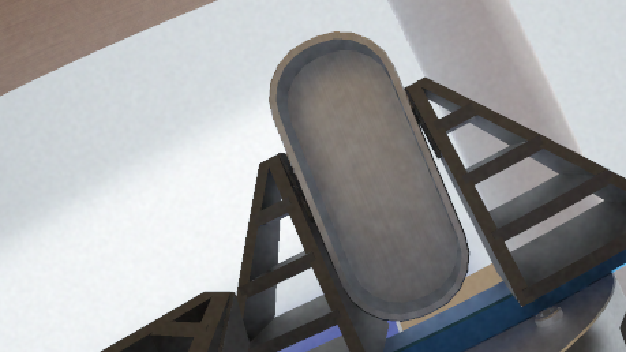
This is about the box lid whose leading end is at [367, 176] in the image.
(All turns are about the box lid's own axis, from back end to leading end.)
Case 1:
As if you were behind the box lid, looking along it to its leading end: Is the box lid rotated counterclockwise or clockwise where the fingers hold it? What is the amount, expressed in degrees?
Counterclockwise, 4 deg
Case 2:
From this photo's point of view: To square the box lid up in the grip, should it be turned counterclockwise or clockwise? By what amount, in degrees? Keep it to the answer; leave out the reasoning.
Counterclockwise, 4 deg
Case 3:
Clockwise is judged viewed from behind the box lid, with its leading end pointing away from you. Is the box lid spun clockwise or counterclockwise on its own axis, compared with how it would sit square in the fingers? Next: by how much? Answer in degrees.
Counterclockwise, 4 deg
